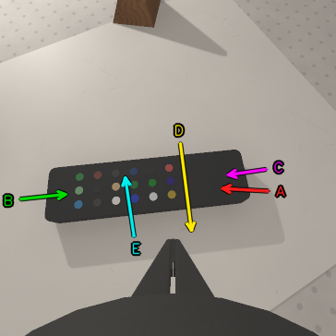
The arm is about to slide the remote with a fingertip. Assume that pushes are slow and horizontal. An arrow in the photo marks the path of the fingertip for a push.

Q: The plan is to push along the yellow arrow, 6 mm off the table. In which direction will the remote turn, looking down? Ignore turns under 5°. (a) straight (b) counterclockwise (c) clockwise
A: c

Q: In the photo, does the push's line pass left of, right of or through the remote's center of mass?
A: Right of it

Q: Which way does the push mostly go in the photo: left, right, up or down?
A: down

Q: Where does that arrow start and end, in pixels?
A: From (180, 143) to (191, 230)
